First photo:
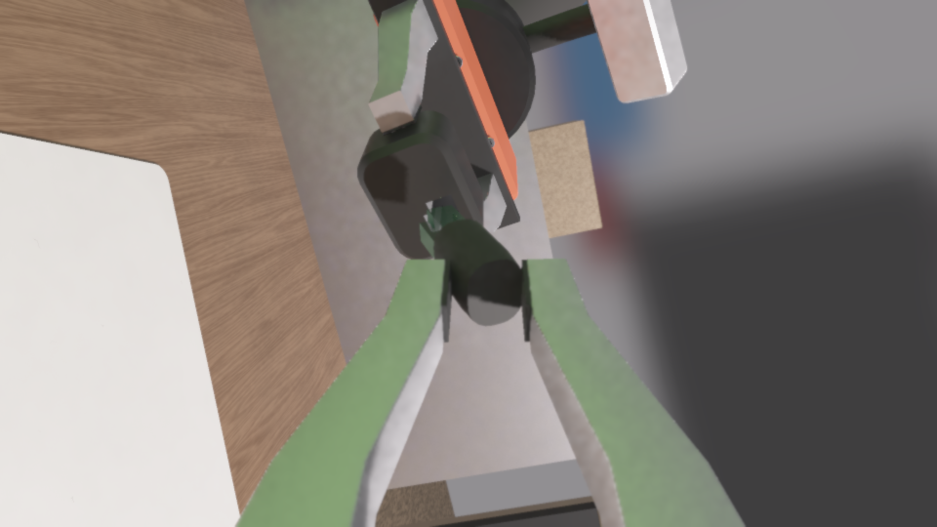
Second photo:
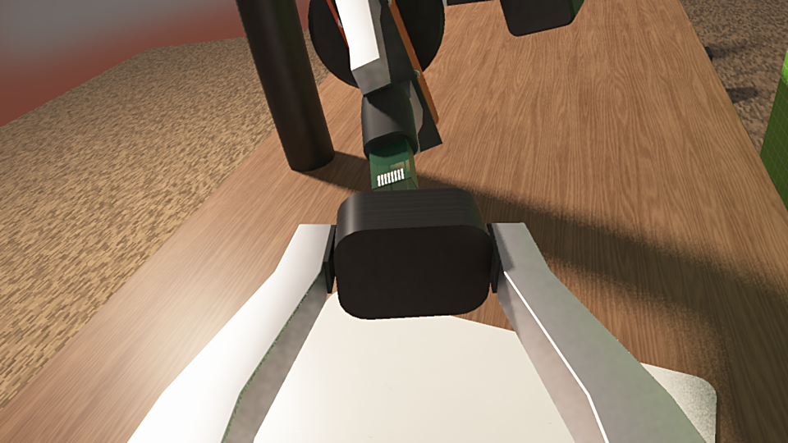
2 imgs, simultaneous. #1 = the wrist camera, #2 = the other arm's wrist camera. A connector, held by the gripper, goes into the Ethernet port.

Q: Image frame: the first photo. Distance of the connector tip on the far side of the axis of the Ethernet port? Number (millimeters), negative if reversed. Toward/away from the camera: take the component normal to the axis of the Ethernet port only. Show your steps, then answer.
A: The first photo: tip at (440, 227), Ethernet port at (447, 217)
The second photo: tip at (395, 190), Ethernet port at (383, 215)
Let g be the gap along the axis, d the offset away from the first photo's camera, and s the offset to the right in the first photo
s ≈ -1.5 mm
In the first photo it looks 2.8 mm out along the axis: 0.49 g + 0.87 d + 0.01 s = 2.8
In the second photo it looks 6.8 mm out along the axis: 0.53 g - 0.4 d + 0.75 s = 6.8
Solving: g = 12.2 mm, d = -3.6 mm
=> -3.6
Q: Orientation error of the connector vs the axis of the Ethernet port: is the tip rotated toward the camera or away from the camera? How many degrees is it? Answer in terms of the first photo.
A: Away, 10°
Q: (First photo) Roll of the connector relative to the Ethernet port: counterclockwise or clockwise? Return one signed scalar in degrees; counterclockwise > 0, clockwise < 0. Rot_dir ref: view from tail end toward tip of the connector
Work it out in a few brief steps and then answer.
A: Across its tip, its midline runs from (424, 230) to (456, 224)
Matched to the Ethernet port, that would run from (425, 236) to (455, 219)
So it's rolled about 21° clockwise
=> -21
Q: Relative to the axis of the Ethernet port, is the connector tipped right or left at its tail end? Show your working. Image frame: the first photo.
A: Tip at (440, 227)
30 mm back along its center line: (483, 278)
If it were straight, that would be at (432, 298)
The difference has a component of 48.9 px right
At about 4.66 px/mm, that's 48.9 / 4.66 = 10.5 mm
Its tail end leans asin(10.5 / 30) = 20° that way, so its tip points left
=> Right
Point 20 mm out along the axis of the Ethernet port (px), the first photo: (443, 256)
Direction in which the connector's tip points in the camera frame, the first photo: [-0.35, -0.41, 0.84]
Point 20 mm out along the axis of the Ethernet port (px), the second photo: (381, 179)
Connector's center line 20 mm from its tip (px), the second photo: (389, 138)
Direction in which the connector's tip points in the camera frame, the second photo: [0.09, 0.82, -0.56]
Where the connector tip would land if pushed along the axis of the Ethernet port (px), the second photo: (398, 213)
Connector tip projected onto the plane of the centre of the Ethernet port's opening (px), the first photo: (443, 205)
